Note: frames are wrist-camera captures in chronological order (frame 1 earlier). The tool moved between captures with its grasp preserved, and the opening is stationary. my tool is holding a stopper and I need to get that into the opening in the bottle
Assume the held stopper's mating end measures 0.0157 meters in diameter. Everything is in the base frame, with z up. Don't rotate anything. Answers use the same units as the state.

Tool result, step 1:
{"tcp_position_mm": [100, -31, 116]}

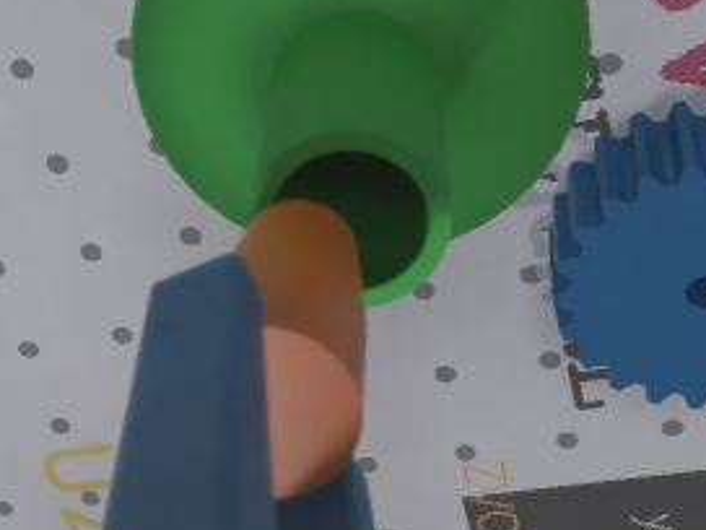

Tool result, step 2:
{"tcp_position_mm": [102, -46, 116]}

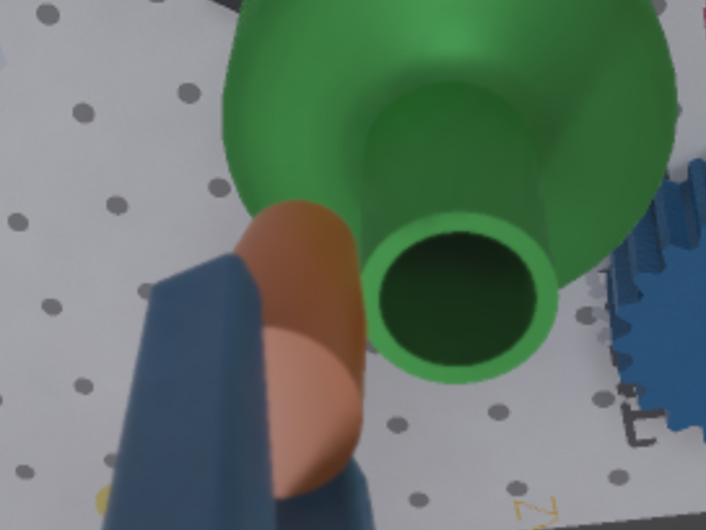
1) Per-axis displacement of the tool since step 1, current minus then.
[2, -15, 0]
